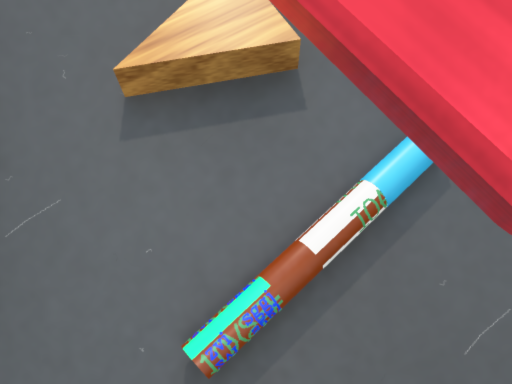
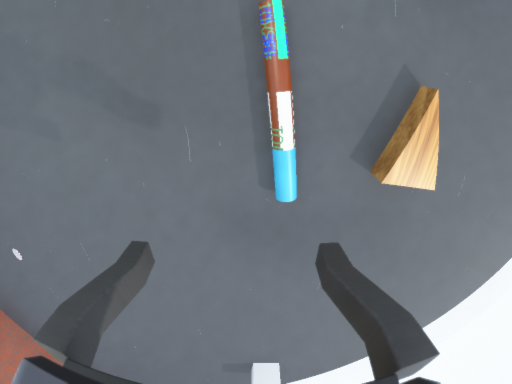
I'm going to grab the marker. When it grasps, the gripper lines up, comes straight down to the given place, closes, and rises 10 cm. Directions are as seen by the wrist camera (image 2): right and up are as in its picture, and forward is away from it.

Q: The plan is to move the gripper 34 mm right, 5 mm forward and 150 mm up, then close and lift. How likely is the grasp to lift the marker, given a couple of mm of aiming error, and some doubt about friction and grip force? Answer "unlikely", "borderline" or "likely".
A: borderline

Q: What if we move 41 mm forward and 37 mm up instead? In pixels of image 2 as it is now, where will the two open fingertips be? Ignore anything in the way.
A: (176, 182) and (301, 181)

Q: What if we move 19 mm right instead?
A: (188, 255) and (353, 252)

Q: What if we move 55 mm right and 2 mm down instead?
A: (262, 260) and (408, 249)

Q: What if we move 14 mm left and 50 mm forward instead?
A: (164, 234) and (279, 235)

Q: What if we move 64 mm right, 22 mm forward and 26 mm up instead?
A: (279, 200) and (402, 198)

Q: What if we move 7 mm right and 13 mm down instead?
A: (166, 278) and (328, 279)

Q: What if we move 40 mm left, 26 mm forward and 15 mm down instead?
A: (117, 259) and (237, 267)
